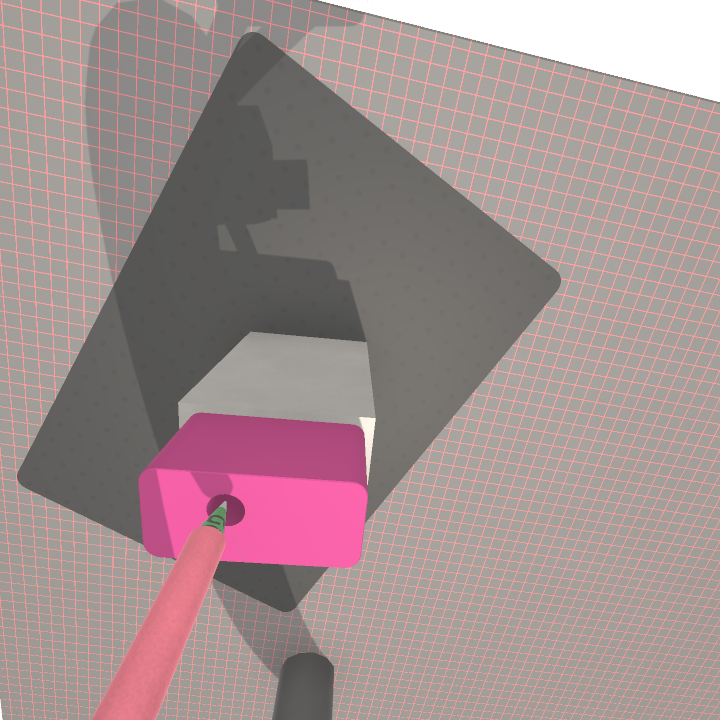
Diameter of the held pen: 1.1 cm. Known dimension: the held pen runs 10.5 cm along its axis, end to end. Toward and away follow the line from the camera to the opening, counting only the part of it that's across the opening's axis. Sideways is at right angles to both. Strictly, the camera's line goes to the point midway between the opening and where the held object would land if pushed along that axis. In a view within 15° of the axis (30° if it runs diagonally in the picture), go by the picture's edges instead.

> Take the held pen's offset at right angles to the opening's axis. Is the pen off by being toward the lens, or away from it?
Toward the lens, 3 mm.
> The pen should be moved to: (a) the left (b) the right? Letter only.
b
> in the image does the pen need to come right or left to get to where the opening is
right
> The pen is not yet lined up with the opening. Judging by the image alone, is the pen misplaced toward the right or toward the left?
Toward the left
